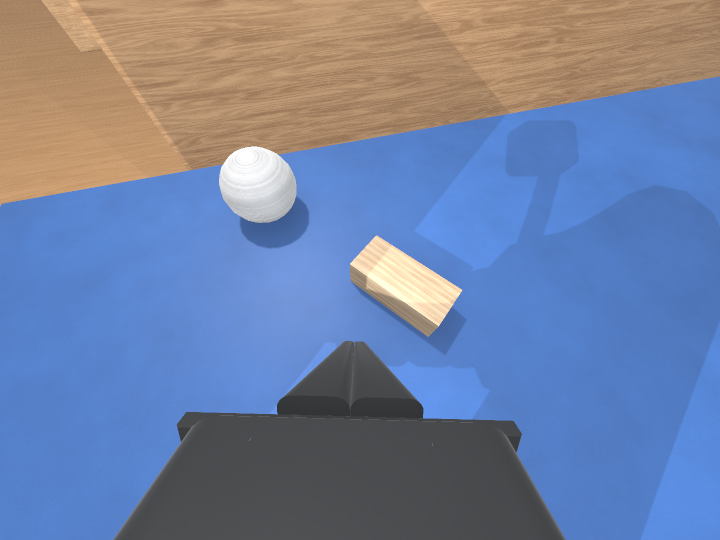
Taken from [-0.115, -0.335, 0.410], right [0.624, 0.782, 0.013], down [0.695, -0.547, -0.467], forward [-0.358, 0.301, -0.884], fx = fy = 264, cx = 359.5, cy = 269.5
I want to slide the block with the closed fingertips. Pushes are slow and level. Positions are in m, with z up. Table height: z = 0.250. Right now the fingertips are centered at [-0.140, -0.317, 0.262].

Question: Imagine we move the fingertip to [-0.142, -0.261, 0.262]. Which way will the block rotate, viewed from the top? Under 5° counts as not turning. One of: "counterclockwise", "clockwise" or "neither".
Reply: counterclockwise

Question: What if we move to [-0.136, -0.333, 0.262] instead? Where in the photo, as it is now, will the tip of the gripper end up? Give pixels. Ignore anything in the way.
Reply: [333, 371]
